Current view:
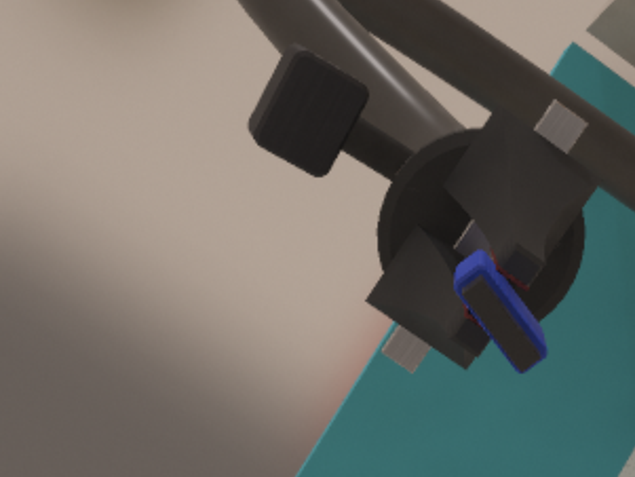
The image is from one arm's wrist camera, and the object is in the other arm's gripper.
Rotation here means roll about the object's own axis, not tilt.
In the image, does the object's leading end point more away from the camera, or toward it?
toward
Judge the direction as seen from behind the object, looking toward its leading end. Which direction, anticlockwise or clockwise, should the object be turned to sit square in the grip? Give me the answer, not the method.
clockwise
